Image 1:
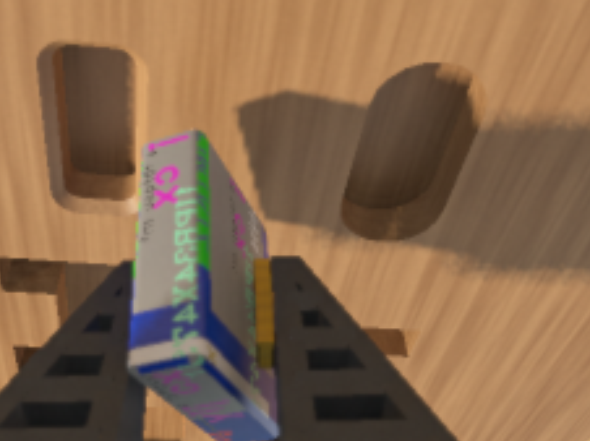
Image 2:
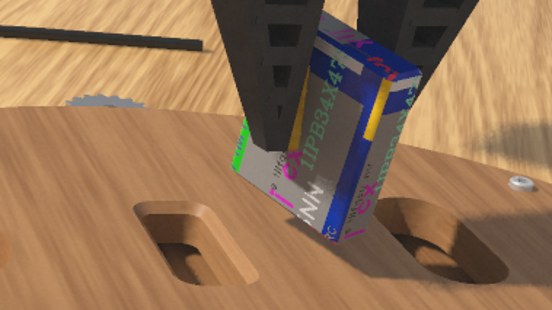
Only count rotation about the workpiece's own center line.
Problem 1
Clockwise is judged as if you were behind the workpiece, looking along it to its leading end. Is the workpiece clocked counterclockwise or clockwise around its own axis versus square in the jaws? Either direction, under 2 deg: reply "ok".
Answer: Counterclockwise
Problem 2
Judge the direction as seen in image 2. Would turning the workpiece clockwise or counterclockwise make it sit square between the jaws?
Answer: Clockwise
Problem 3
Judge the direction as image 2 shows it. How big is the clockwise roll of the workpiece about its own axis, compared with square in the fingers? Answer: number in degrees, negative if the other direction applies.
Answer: -20
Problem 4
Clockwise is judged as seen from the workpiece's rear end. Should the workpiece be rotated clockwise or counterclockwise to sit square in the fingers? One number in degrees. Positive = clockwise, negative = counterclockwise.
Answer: 20
